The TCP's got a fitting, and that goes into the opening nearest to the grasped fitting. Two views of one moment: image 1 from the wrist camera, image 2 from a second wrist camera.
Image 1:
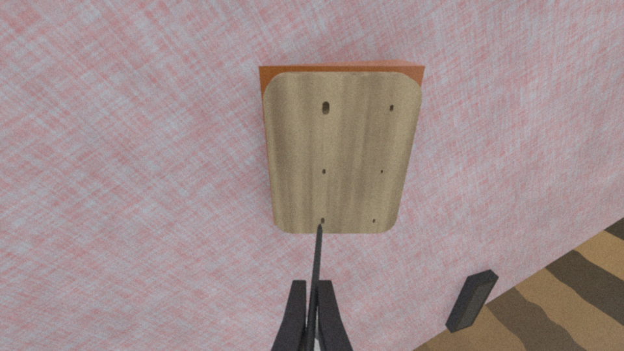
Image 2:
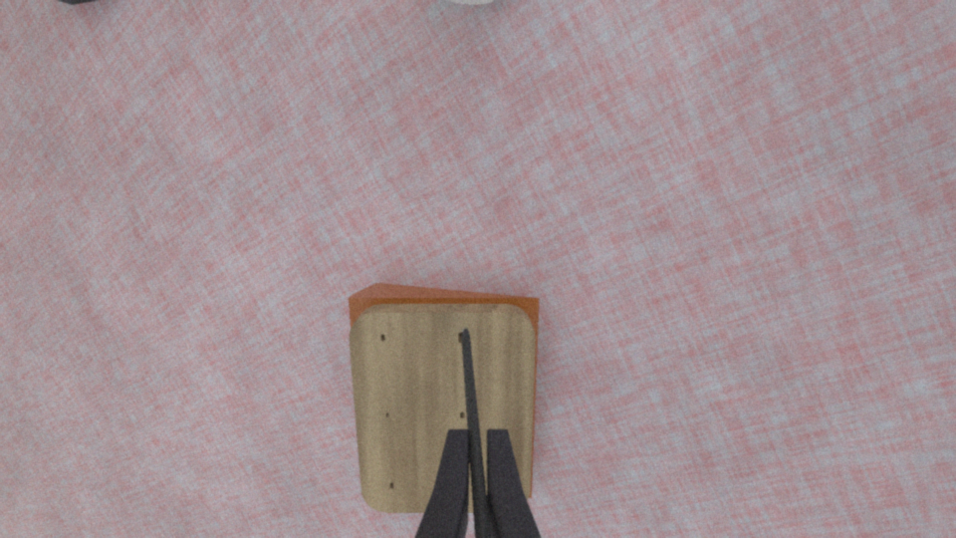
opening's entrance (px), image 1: [322, 221]
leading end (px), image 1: [320, 226]
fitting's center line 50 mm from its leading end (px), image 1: [314, 294]
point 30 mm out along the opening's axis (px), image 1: [325, 264]
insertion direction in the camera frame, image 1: [0.00, -0.52, 0.86]
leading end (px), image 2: [465, 331]
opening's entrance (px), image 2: [461, 337]
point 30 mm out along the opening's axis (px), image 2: [457, 379]
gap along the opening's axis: 1.0 mm
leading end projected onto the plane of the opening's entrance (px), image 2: [465, 329]
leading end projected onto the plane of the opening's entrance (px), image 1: [320, 225]
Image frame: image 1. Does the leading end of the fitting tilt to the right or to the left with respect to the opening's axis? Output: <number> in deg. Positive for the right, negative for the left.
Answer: 4
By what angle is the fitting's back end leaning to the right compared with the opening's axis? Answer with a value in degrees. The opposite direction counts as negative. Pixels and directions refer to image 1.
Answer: -4
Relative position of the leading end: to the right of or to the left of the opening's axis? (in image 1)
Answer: left
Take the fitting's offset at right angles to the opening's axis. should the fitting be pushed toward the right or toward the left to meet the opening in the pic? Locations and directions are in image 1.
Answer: toward the right
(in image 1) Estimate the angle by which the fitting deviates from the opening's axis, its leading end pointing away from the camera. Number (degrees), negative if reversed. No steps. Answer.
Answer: 11
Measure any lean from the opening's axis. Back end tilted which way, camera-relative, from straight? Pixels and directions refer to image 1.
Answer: Toward the camera.
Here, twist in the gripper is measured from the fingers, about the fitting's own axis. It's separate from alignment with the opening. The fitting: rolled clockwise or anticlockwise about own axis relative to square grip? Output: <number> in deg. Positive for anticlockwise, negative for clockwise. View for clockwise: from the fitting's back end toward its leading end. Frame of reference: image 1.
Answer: 0
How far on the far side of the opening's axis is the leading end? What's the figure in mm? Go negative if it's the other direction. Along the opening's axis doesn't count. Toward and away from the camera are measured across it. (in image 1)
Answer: 3.0
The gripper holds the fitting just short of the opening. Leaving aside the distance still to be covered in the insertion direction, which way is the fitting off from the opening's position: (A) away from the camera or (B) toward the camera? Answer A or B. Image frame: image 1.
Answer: A
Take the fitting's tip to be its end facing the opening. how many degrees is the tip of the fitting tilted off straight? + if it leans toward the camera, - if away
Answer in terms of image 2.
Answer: +10°
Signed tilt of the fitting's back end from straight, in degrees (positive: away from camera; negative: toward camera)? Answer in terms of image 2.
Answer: +10°
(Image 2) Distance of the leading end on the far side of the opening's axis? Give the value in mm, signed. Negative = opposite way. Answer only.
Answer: -3.1
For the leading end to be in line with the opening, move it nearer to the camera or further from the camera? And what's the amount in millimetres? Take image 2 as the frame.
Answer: further, 3.1 mm
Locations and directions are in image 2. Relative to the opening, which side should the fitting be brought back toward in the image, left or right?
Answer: Left
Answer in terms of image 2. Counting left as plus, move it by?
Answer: 1.1 mm
